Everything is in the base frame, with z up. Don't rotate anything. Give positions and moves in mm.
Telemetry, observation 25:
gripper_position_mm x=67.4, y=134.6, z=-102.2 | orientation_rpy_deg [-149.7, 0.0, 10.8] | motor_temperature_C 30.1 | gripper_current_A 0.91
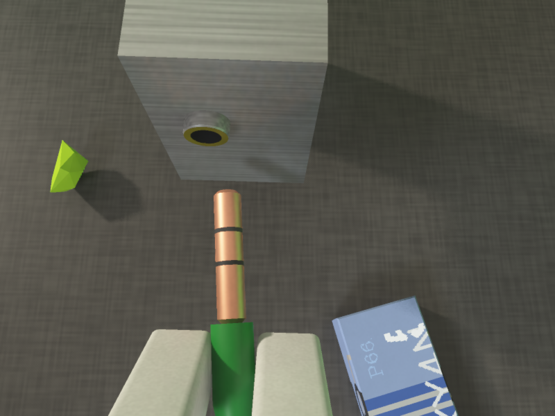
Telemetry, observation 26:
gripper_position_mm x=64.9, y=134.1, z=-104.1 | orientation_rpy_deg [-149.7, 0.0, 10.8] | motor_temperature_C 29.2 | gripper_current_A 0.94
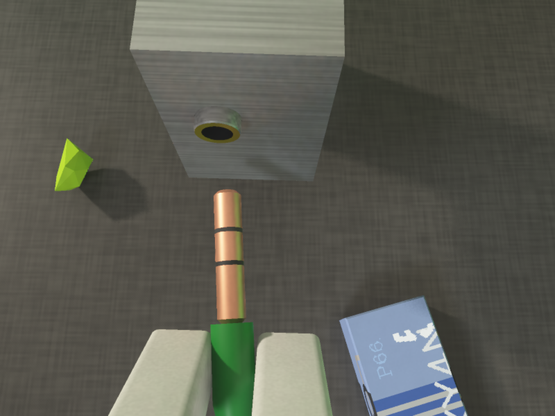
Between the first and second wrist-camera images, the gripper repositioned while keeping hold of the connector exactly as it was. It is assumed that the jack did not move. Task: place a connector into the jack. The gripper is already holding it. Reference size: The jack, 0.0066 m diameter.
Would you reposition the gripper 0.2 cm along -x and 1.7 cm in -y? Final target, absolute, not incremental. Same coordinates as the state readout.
x=62.9, y=117.1, z=-104.1
